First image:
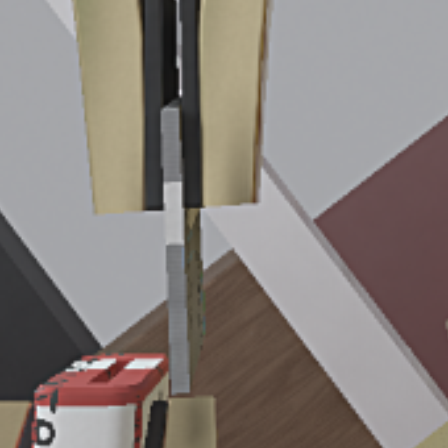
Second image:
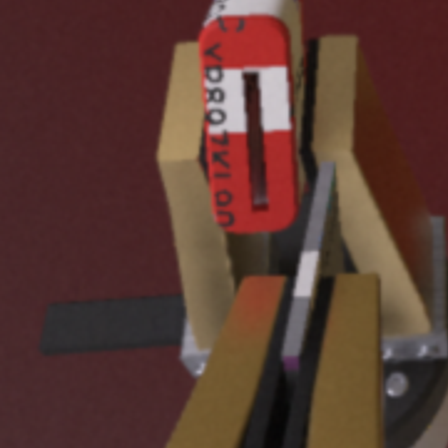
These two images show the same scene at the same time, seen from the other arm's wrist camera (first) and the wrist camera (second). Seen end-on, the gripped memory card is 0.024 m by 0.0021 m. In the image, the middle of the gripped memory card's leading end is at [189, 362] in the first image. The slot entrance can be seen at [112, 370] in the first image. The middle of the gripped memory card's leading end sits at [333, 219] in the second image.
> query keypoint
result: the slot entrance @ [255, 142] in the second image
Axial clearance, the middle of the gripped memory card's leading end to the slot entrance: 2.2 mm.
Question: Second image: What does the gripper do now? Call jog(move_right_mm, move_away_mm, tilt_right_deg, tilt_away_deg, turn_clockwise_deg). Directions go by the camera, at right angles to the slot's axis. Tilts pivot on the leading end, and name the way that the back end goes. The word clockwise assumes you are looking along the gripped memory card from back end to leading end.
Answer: jog(-13.9, -9.9, 1, -10, 0)
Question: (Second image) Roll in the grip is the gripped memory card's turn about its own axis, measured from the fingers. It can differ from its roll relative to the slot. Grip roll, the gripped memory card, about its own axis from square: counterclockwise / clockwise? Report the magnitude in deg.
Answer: 0 degrees
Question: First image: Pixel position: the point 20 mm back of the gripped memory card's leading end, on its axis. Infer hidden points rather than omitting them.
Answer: [183, 197]
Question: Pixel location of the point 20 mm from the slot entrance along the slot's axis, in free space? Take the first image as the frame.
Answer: [119, 214]
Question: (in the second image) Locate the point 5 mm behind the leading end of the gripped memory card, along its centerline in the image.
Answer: [328, 245]
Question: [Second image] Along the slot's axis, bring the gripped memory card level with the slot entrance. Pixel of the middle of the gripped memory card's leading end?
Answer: [334, 210]
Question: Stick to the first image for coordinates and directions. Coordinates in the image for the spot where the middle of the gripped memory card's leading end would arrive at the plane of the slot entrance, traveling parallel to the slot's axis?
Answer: [189, 381]
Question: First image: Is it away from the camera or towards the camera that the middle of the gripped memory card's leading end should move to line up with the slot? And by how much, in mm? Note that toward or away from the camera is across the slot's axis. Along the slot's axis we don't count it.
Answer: 14 mm away
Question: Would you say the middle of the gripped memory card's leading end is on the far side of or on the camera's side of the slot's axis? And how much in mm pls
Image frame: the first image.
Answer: 14 mm to the camera's side
